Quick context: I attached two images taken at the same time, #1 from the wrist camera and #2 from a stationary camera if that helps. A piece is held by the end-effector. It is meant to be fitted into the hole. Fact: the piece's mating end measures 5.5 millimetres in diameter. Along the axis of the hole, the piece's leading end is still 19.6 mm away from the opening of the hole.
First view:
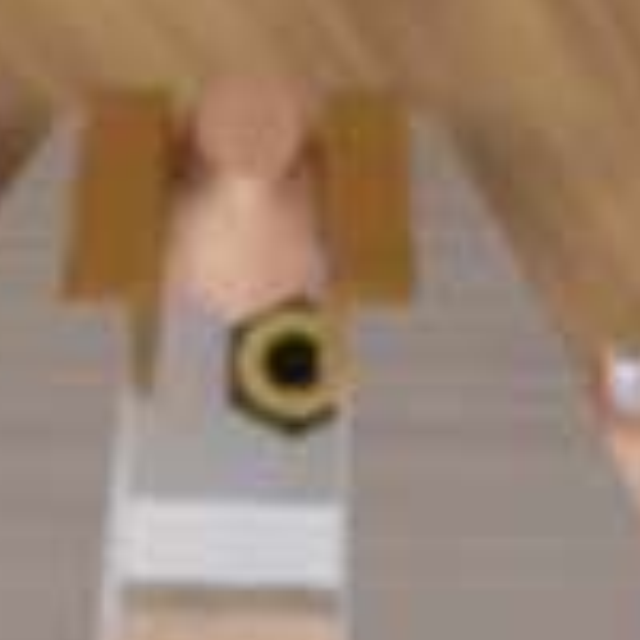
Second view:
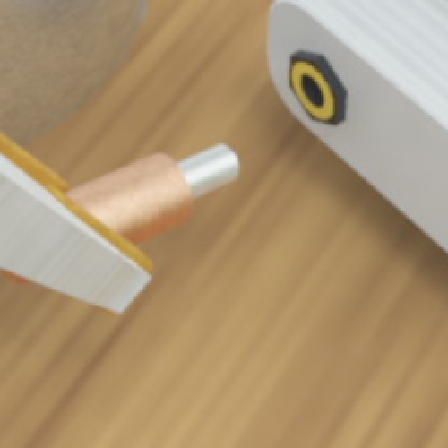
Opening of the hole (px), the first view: [294, 362]
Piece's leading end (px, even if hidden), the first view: [239, 285]
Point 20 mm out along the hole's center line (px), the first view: [306, 259]
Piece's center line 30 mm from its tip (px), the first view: [247, 163]
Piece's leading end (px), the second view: [230, 160]
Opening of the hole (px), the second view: [312, 90]
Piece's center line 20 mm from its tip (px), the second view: [117, 211]
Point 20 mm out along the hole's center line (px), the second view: [206, 151]
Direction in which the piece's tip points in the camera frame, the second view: [0.76, -0.32, 0.57]
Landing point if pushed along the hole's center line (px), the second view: [335, 99]
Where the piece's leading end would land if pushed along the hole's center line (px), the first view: [233, 385]
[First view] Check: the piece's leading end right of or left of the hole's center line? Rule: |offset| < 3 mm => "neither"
Left
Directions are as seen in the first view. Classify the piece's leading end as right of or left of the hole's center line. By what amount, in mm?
Left, 5 mm
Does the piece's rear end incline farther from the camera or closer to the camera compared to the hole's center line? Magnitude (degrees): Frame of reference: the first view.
Closer, 9°
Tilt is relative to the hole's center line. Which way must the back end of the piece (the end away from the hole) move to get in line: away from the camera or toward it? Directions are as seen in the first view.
Away from the camera
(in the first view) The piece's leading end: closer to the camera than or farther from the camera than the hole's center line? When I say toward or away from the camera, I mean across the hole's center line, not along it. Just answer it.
Closer
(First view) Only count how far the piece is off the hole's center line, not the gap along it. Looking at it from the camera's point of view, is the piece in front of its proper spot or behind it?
front
